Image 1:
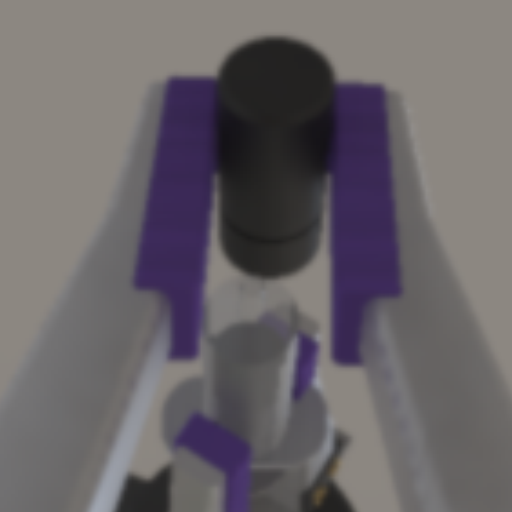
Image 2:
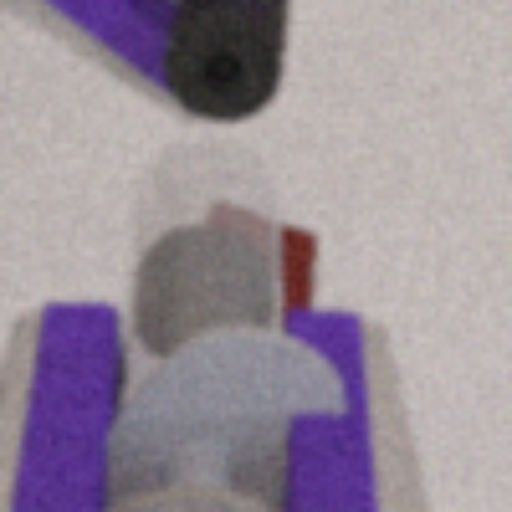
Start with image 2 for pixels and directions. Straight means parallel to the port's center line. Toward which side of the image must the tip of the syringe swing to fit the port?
Right

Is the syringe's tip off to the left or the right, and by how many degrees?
The left, 4°

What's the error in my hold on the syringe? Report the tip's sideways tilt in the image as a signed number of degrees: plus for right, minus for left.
-4°

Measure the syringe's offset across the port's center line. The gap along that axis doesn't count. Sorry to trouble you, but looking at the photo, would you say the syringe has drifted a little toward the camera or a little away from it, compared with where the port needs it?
away

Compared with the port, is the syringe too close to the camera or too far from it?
Too far

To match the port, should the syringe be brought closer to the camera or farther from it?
Closer

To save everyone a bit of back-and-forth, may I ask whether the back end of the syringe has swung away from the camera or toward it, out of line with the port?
Away

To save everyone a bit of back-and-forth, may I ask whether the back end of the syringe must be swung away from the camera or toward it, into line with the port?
Toward
